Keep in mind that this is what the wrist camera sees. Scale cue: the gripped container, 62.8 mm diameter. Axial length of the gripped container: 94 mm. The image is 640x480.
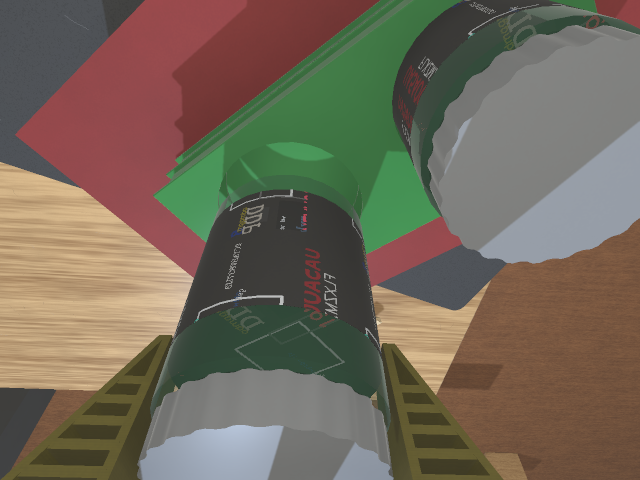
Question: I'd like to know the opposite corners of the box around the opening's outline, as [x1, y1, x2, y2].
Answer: [218, 142, 362, 263]

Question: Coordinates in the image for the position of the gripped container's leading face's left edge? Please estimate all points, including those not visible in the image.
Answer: (219, 230)

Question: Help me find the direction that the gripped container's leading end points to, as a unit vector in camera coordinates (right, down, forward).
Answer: [0.00, -0.63, 0.78]

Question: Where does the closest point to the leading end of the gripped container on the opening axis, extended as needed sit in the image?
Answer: (289, 227)

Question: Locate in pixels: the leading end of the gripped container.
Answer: (288, 237)

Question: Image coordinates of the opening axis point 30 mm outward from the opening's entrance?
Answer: (286, 253)

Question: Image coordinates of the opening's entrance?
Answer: (290, 209)

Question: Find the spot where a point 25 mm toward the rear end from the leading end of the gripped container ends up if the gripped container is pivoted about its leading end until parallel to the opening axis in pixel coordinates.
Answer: (285, 277)

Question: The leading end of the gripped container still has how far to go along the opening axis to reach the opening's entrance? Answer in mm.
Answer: 13 mm

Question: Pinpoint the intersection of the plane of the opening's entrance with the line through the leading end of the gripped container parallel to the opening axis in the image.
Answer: (290, 219)

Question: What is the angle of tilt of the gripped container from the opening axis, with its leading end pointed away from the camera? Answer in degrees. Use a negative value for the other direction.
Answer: -0.9

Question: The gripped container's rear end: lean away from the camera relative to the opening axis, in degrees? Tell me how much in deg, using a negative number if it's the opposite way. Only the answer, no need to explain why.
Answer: 0.9

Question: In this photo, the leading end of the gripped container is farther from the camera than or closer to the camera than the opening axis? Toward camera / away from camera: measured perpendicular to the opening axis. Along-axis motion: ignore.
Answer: Farther

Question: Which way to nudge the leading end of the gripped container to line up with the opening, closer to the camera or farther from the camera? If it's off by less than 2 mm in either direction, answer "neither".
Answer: Closer

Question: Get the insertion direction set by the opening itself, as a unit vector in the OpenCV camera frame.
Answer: [0.00, -0.62, 0.79]

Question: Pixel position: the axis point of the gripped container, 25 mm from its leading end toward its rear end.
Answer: (285, 278)
